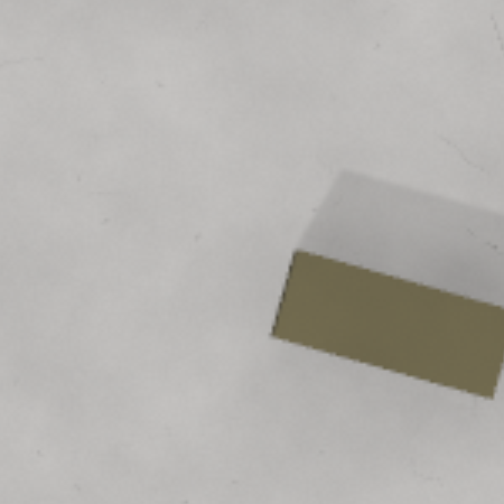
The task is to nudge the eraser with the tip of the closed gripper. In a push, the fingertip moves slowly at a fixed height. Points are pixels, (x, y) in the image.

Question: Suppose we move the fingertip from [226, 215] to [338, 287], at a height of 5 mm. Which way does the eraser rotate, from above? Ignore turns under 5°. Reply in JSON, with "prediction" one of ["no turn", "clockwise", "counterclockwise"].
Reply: {"prediction": "no turn"}
